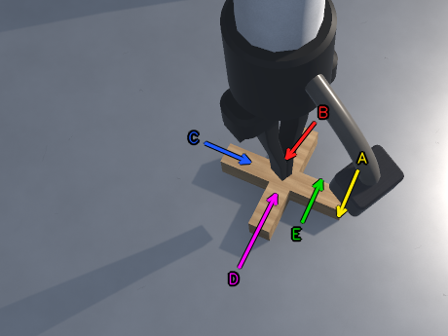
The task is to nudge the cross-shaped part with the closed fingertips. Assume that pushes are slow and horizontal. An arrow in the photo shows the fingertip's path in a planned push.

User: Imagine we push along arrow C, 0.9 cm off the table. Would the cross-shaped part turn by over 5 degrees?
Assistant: No.
